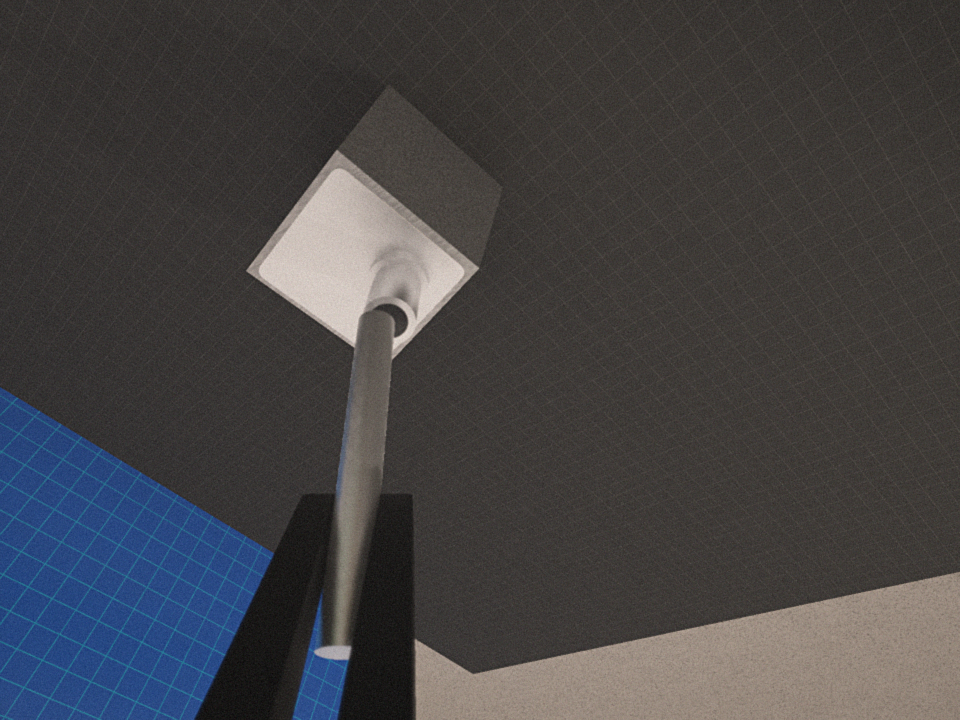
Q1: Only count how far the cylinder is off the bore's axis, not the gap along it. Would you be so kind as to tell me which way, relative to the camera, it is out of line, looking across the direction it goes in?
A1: Toward the camera

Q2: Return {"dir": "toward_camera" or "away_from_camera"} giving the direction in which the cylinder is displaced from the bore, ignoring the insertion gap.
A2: {"dir": "toward_camera"}

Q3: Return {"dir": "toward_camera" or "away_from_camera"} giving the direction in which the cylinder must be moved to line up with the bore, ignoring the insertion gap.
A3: {"dir": "away_from_camera"}

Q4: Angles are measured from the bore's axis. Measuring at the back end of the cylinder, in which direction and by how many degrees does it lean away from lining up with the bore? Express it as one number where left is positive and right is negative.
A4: -7°

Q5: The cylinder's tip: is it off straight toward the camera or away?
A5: Toward, by 19°.

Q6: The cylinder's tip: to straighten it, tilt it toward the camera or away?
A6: Away, by 19°.

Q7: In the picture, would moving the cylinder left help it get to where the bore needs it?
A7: No

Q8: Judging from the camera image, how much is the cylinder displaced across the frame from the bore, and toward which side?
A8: 2.9 mm toward the left
